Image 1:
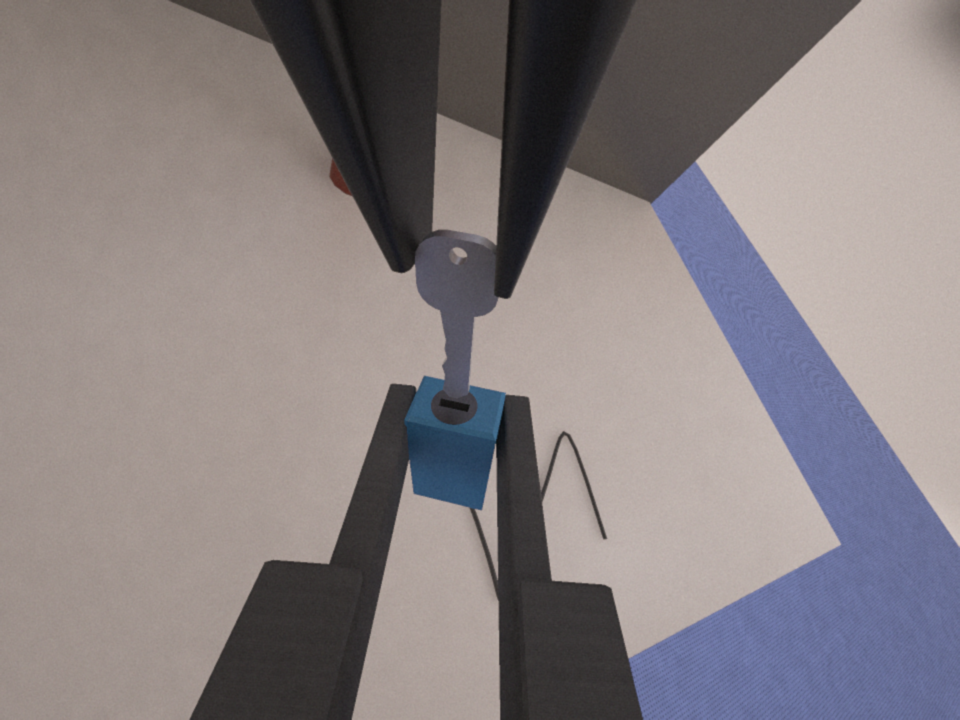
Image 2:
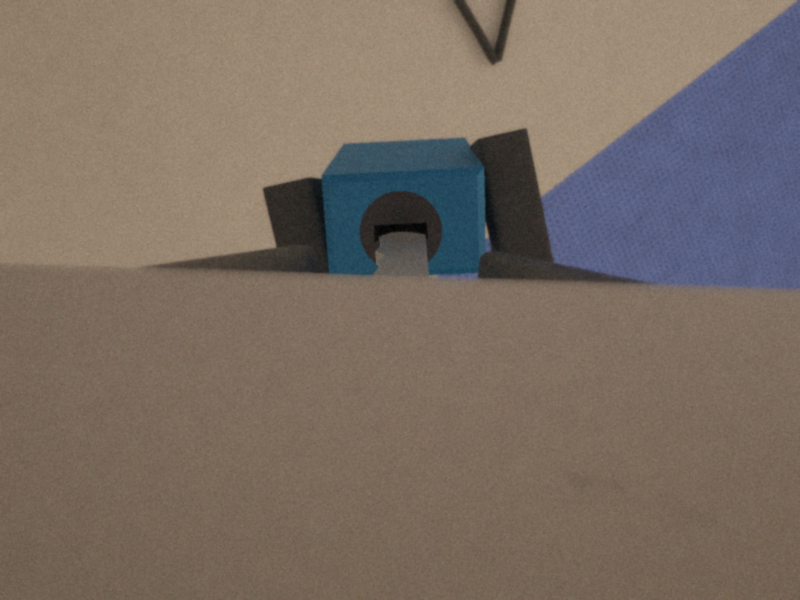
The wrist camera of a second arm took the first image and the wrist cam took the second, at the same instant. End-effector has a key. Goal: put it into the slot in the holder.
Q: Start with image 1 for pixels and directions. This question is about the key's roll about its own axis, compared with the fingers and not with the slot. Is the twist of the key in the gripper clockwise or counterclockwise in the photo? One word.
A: counterclockwise
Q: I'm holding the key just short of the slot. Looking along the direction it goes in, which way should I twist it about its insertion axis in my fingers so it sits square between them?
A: Clockwise
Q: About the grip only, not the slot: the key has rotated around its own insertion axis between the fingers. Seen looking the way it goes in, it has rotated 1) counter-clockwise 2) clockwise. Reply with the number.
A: 1
